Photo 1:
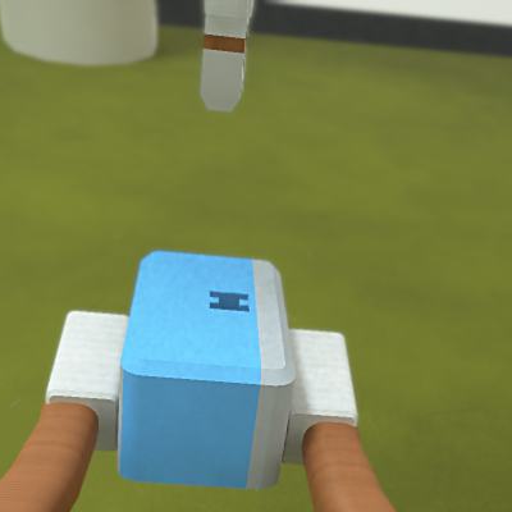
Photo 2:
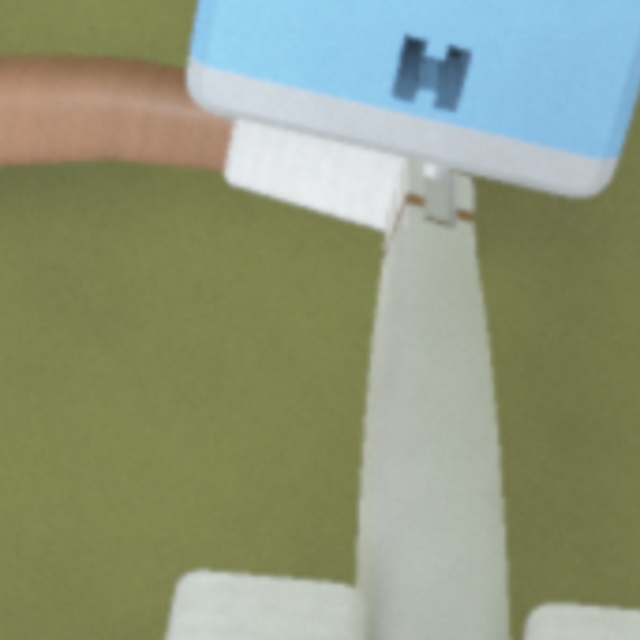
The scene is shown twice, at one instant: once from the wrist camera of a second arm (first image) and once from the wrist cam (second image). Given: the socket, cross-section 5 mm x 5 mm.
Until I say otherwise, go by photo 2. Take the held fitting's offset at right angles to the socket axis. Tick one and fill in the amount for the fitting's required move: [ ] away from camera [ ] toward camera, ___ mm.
Away from camera, 3.3 mm
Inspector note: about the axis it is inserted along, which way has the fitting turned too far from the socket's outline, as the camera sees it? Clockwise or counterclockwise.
clockwise
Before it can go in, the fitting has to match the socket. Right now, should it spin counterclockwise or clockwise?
counterclockwise
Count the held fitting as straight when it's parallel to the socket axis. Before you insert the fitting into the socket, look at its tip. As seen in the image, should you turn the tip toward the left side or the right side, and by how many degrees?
The right side, 2 degrees
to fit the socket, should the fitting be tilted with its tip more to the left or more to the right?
right
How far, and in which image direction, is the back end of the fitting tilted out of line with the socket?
2° to the right
